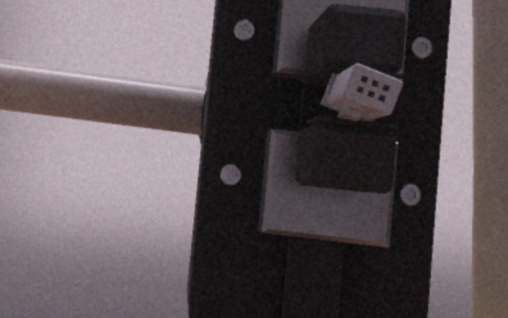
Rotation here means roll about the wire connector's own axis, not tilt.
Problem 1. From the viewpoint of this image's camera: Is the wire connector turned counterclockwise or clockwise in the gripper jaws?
Clockwise

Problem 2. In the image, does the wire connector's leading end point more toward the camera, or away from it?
Toward
